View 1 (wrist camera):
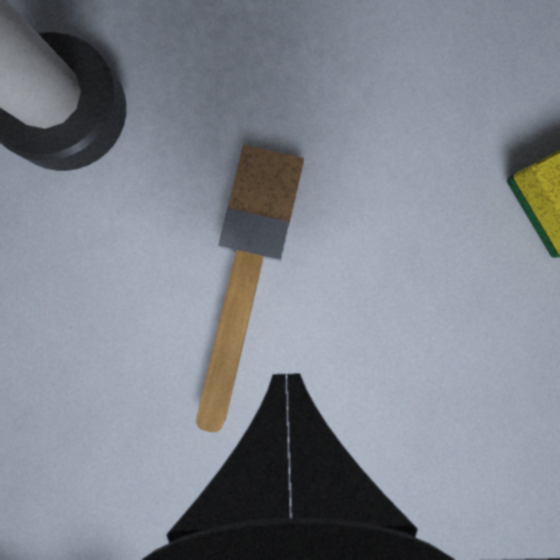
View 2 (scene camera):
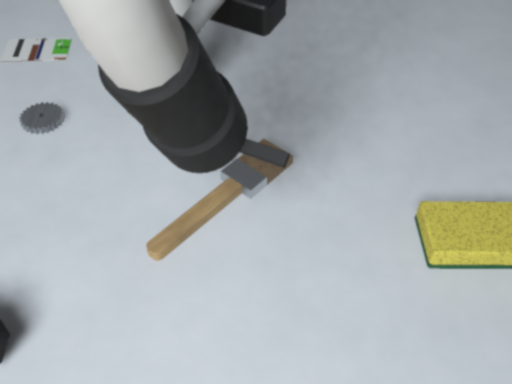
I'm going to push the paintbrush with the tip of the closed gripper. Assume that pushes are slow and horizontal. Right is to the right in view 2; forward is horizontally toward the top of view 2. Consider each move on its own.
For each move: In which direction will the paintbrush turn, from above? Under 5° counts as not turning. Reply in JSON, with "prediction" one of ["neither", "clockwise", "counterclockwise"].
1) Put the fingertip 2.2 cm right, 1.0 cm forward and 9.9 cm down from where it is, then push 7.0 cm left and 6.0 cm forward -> {"prediction": "clockwise"}
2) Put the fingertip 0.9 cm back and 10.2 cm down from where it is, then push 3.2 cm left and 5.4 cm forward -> {"prediction": "clockwise"}
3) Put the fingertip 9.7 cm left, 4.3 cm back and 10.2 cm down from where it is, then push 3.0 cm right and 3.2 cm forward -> {"prediction": "neither"}
